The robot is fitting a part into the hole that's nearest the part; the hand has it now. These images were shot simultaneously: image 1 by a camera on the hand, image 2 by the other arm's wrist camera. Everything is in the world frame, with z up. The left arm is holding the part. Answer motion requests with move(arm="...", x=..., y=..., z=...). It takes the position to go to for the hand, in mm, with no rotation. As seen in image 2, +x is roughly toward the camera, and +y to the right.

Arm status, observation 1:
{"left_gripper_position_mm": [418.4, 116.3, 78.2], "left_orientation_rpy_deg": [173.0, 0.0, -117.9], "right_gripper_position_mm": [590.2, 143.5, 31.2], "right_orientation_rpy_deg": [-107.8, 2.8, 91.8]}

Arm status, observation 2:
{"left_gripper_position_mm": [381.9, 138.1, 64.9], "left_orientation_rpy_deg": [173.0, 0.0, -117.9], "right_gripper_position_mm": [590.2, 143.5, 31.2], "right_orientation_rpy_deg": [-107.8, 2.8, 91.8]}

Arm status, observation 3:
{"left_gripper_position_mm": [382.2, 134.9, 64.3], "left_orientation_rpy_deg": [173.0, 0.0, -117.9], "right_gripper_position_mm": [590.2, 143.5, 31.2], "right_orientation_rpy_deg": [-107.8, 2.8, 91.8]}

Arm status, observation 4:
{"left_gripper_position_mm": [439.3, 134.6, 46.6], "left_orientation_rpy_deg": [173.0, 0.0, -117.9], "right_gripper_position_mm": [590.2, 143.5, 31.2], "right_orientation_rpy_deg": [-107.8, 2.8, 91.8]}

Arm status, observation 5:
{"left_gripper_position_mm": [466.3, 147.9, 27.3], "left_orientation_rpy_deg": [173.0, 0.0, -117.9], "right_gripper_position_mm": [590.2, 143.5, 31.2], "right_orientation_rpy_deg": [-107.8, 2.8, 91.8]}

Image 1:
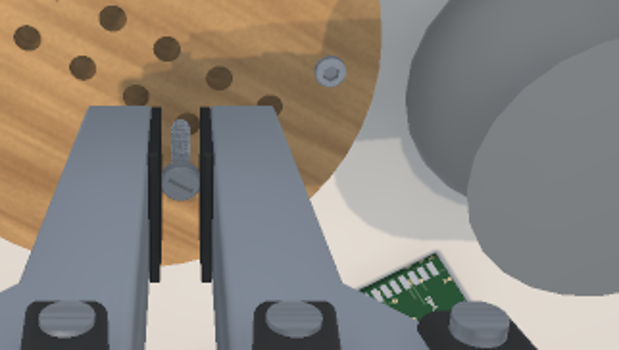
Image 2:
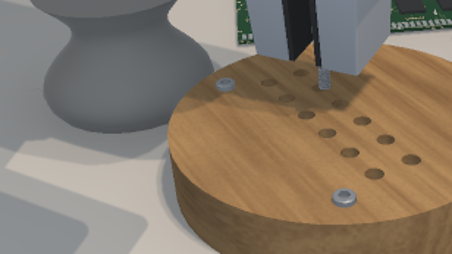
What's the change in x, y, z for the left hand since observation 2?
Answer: [84.4, 9.8, -37.6]
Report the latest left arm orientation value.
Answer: [173.0, 0.0, -117.9]
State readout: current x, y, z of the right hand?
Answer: [590.2, 143.5, 31.2]
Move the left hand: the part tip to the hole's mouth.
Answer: move(arm="left", x=466.2, y=146.8, z=27.2)
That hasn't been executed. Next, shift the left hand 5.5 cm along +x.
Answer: move(arm="left", x=521.3, y=147.9, z=27.3)
